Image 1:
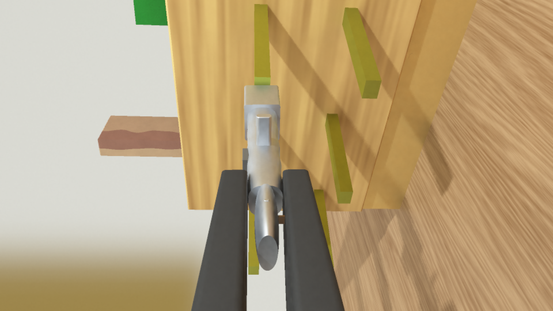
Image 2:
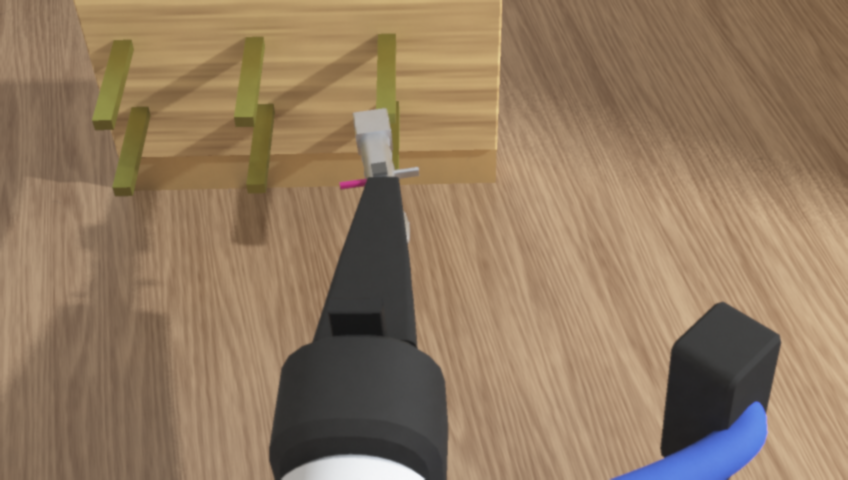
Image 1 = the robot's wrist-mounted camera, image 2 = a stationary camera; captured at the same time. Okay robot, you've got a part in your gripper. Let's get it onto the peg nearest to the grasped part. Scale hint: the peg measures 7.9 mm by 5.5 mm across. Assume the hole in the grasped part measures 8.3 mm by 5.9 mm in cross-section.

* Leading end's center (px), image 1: [261, 102]
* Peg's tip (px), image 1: [262, 86]
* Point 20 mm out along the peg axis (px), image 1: [263, 124]
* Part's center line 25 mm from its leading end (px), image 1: [263, 143]
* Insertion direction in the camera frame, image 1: [-0.03, -0.70, 0.72]
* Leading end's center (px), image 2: [370, 120]
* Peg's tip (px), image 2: [385, 118]
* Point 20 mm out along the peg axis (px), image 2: [385, 152]
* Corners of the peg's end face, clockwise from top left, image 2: [375, 113], [395, 113], [395, 123], [376, 124]
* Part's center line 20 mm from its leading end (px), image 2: [376, 154]
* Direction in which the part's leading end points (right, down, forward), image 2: [-0.14, -0.73, 0.67]
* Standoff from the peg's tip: 1.1 mm
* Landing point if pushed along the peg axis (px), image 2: [370, 119]
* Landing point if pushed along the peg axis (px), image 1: [261, 100]
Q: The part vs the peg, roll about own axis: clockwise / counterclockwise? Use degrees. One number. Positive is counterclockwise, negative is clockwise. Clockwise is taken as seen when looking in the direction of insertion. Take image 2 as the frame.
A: 2
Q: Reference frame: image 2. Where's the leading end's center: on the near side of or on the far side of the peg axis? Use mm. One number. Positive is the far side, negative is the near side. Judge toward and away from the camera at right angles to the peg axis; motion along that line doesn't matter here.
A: 0.3
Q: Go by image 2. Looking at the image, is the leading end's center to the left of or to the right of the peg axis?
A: Left
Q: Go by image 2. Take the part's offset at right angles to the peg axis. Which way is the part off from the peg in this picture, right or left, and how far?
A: Left, 6.1 mm
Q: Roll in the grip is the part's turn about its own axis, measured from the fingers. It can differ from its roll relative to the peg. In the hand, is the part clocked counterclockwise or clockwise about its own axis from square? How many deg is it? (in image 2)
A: 0°
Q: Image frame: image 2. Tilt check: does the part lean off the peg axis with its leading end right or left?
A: Left
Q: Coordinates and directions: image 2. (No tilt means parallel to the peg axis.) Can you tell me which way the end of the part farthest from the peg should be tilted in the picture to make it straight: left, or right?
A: Left
